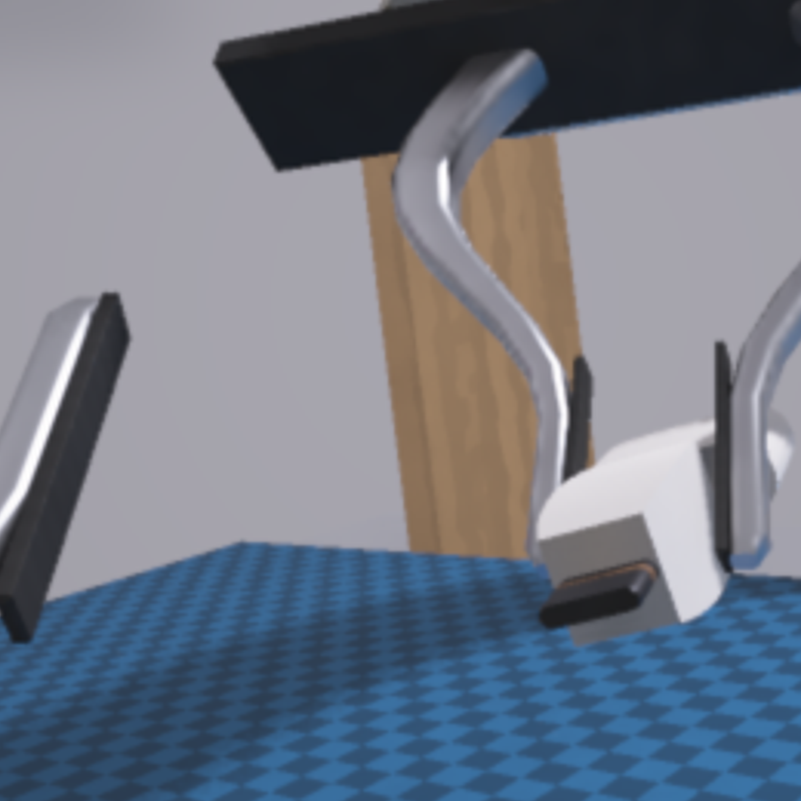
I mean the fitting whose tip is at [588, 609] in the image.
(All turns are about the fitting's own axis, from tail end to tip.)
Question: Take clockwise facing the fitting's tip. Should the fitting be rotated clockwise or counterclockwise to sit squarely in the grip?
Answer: Clockwise

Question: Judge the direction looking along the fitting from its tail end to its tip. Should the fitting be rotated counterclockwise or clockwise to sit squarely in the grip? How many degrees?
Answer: 12° counterclockwise

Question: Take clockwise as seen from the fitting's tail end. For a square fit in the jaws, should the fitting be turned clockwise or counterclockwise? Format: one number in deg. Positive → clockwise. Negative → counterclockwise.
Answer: -12

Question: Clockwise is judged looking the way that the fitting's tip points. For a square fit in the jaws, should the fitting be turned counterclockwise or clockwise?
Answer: Counterclockwise
